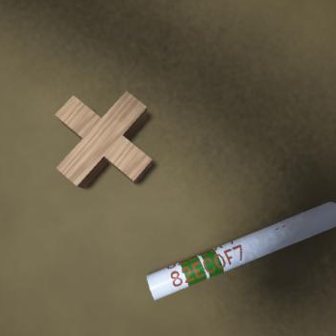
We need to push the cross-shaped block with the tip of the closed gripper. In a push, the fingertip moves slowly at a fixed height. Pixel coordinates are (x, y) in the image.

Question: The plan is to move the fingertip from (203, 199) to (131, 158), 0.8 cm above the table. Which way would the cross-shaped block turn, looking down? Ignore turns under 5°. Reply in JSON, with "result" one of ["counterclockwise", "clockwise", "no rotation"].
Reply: {"result": "no rotation"}
